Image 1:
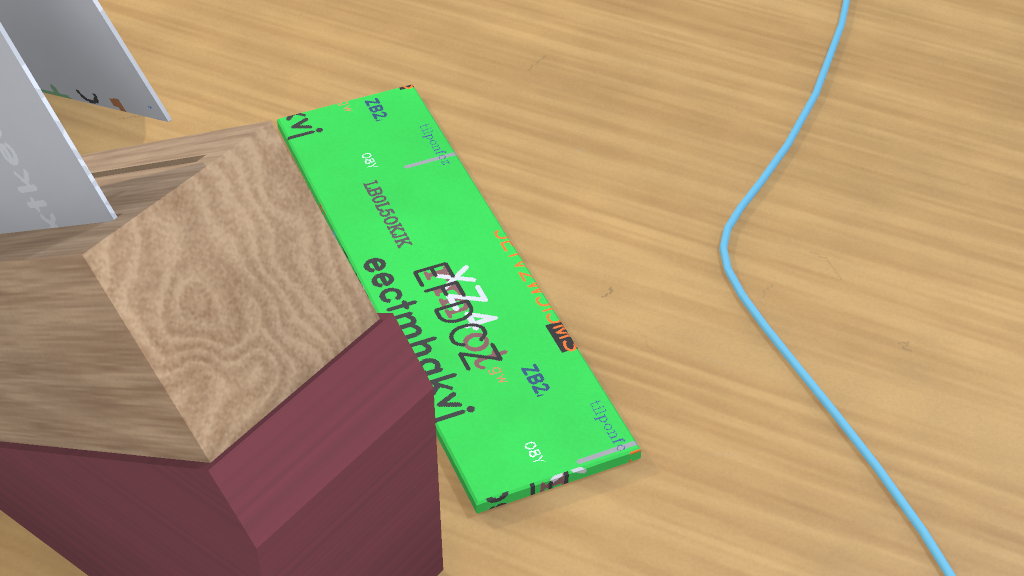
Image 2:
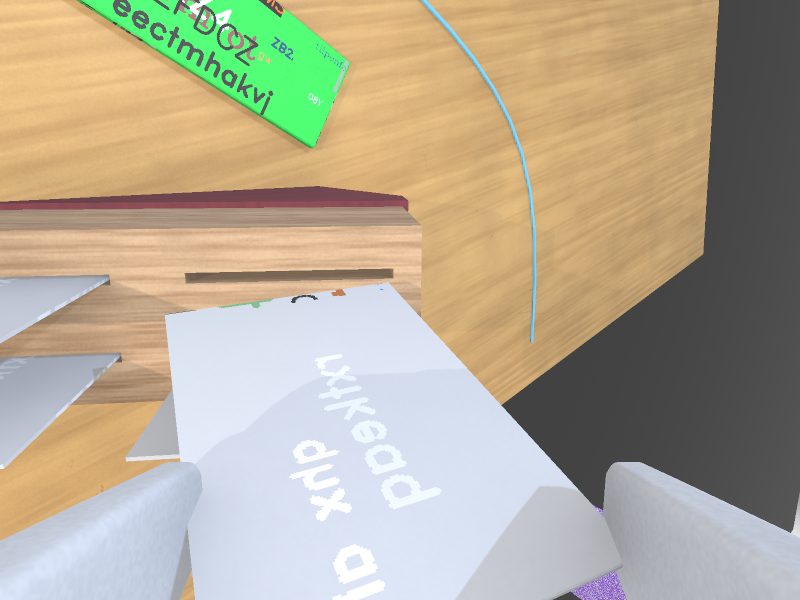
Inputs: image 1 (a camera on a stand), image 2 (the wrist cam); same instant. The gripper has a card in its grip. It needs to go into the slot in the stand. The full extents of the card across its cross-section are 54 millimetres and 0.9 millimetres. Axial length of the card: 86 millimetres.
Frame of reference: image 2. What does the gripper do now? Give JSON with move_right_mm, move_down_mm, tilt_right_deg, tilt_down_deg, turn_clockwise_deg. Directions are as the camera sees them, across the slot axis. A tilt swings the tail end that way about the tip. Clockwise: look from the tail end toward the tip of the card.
{"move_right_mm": 0.0, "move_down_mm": -1.4, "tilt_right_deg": -18, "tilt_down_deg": -12, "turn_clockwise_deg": 0}
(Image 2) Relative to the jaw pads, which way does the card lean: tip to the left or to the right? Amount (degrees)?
left, 24°
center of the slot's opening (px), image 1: (131, 169)
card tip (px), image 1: (83, 100)
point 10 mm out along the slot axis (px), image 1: (107, 127)
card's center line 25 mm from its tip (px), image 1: (20, 5)
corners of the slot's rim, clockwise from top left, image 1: (64, 182), (74, 175), (206, 154), (196, 161)
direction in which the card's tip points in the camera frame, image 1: [0.32, 0.67, 0.67]
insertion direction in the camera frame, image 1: [0.43, 0.83, 0.35]
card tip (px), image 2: (285, 298)
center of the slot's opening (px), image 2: (291, 275)
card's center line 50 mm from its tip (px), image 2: (355, 432)
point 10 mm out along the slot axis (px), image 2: (288, 285)
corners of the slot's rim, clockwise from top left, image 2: (184, 272), (393, 268), (393, 278), (185, 283)
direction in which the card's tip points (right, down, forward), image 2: [-0.41, -0.44, 0.80]
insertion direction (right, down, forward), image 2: [-0.12, -0.27, 0.96]
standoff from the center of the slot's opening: 0.0172 m
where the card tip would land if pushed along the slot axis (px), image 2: (291, 280)
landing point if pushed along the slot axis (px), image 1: (126, 172)
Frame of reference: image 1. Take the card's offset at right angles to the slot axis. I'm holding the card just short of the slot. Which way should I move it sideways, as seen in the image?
Right.
